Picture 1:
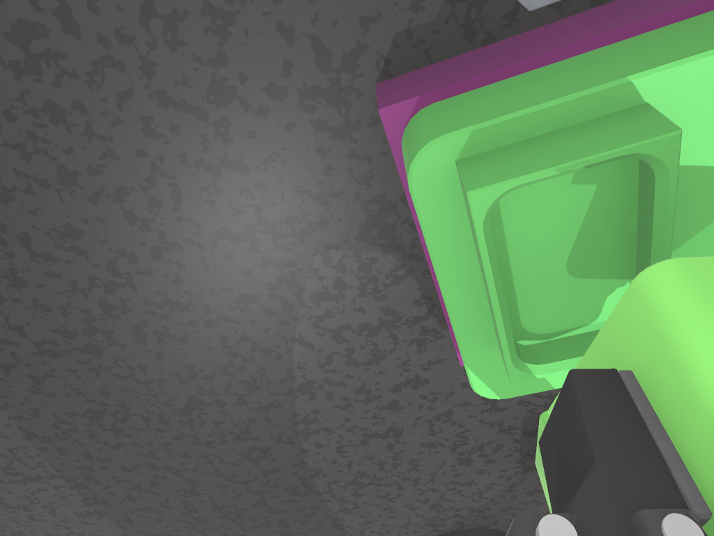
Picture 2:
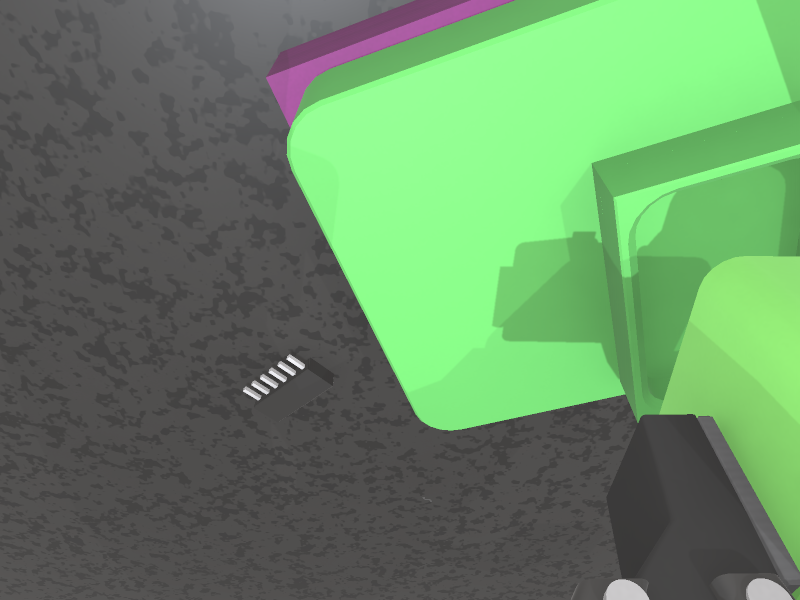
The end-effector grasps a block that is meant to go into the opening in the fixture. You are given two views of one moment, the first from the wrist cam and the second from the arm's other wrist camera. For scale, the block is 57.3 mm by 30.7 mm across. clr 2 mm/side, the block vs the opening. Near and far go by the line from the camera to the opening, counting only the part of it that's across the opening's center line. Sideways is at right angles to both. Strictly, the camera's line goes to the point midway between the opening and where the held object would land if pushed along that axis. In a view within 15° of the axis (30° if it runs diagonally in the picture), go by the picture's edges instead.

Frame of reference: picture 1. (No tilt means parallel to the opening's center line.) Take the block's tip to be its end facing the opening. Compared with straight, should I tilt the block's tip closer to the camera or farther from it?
Farther from the camera.

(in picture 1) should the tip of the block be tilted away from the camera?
yes

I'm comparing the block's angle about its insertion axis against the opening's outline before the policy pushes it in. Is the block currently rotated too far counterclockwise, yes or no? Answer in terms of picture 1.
No.

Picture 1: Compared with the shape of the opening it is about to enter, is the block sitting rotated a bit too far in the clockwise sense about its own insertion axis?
Yes

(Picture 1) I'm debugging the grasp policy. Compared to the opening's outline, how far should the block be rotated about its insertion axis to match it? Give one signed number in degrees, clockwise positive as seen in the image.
-18.7°

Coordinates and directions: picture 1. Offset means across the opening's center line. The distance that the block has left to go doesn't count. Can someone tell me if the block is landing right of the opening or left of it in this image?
It's landing right of it.

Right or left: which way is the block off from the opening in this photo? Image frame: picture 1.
It's off to the right.
